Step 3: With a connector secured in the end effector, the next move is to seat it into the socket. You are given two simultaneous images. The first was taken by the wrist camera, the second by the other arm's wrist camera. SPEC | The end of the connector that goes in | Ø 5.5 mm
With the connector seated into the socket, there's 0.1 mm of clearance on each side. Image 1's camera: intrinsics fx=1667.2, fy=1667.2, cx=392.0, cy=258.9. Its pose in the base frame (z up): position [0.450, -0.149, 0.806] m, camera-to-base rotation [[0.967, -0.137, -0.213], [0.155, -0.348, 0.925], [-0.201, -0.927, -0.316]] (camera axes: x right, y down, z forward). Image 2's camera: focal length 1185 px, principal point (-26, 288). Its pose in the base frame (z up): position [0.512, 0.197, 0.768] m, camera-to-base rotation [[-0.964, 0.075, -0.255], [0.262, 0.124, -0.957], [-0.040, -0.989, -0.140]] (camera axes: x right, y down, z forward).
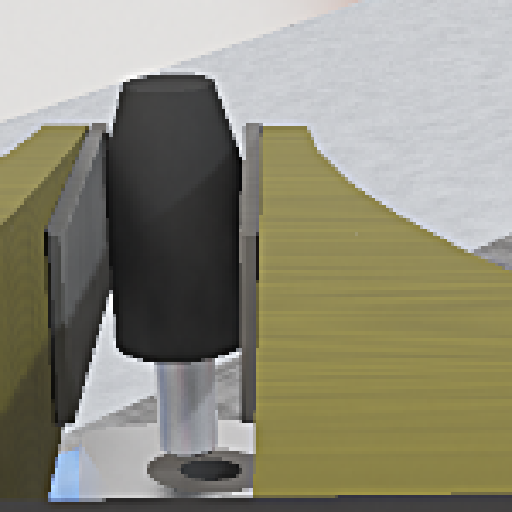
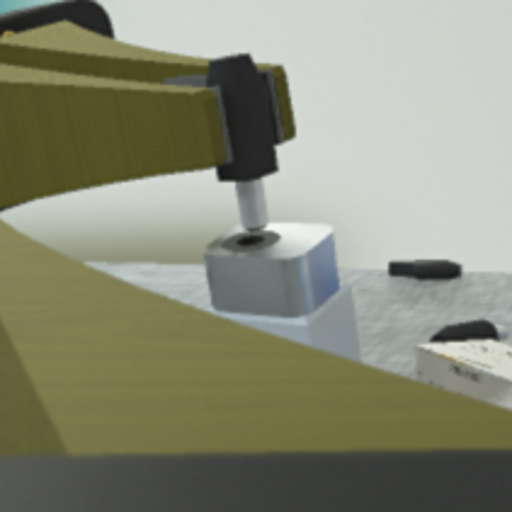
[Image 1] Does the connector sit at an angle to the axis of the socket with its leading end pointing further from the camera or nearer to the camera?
Further
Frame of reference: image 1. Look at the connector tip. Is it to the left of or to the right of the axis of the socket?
Left
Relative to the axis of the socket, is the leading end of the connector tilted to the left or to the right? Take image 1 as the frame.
Right
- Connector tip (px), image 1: (189, 450)
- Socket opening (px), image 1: (210, 470)
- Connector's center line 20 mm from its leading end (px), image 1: (177, 243)
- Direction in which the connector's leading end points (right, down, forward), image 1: [0.02, 0.95, 0.31]
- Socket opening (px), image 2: (250, 240)
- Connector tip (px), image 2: (256, 228)
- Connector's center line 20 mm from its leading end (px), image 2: (240, 130)
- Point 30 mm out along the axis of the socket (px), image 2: (227, 94)
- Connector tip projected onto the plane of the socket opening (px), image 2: (257, 237)
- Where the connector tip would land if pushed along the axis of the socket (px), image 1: (189, 470)
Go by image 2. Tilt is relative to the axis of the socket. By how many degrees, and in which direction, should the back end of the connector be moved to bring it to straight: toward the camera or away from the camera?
6.7°, toward the camera
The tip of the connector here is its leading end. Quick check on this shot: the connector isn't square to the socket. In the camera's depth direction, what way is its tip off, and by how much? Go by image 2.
Toward the camera, 6.7°
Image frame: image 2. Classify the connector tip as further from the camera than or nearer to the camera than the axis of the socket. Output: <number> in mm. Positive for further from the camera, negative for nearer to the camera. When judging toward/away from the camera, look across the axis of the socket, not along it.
1
